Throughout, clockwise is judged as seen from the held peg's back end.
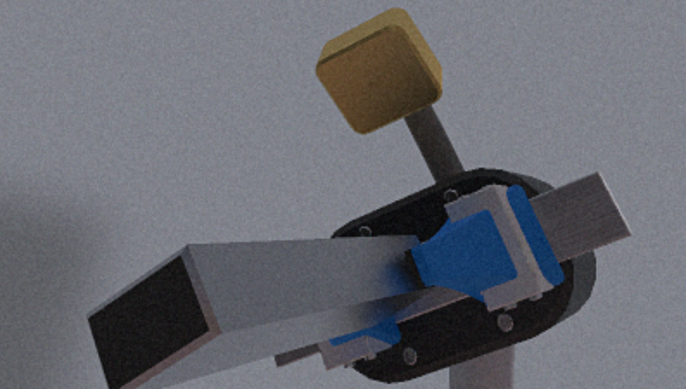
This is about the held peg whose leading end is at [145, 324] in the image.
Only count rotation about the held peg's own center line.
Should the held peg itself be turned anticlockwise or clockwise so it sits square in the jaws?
anticlockwise
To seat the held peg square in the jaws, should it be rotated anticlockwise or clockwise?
anticlockwise
